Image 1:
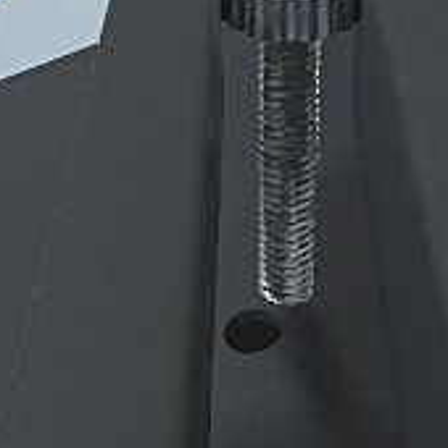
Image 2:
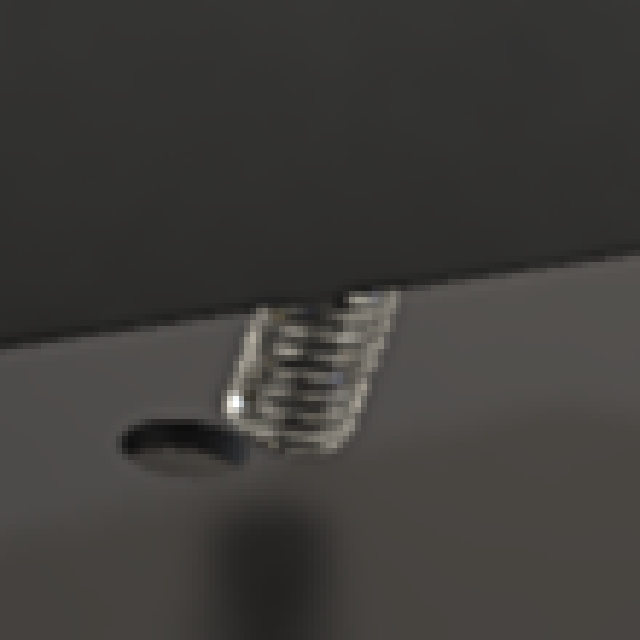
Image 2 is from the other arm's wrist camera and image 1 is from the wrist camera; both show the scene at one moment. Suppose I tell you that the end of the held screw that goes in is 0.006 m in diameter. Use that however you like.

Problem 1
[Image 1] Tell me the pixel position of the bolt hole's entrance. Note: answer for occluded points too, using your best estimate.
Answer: [252, 330]
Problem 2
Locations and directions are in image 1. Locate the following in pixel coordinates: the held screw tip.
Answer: [286, 289]
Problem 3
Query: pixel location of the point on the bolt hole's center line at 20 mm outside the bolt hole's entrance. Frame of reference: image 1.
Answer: [221, 180]
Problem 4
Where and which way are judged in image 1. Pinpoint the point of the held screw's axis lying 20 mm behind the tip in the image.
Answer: [288, 128]
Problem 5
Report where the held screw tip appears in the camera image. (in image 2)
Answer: [285, 423]
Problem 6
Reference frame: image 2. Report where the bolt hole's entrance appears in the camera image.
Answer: [184, 447]
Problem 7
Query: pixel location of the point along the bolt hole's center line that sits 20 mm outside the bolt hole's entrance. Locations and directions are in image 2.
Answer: [241, 60]
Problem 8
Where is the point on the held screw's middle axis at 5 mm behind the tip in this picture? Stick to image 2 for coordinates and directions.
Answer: [316, 335]
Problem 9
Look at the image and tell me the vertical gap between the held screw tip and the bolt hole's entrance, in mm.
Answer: 3 mm
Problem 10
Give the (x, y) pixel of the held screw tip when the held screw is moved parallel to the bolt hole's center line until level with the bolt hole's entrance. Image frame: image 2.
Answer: [277, 474]
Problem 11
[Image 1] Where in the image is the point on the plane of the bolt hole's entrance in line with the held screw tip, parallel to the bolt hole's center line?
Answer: [290, 309]
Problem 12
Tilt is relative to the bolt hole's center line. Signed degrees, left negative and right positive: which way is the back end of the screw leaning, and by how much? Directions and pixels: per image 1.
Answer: +9°
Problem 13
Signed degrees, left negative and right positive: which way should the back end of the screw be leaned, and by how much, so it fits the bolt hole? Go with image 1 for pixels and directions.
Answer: -9°
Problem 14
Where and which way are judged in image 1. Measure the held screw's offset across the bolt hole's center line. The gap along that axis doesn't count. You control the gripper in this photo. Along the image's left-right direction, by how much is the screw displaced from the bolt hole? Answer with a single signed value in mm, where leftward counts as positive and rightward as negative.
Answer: -4 mm
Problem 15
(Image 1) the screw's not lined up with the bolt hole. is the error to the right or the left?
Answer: to the right
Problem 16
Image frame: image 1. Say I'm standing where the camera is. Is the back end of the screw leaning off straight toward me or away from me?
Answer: Away
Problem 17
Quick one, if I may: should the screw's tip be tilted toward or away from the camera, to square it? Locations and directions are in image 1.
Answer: Away
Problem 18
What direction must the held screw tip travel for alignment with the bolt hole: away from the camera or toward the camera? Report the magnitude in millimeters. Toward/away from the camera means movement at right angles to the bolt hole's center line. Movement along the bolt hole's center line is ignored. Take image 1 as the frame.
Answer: toward, 2 mm
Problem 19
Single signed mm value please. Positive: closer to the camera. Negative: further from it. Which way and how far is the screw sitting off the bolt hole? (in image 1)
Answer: -2
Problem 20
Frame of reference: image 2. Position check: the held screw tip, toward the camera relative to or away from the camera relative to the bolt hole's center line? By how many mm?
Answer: toward, 2 mm
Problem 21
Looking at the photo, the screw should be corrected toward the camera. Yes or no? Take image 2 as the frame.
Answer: No
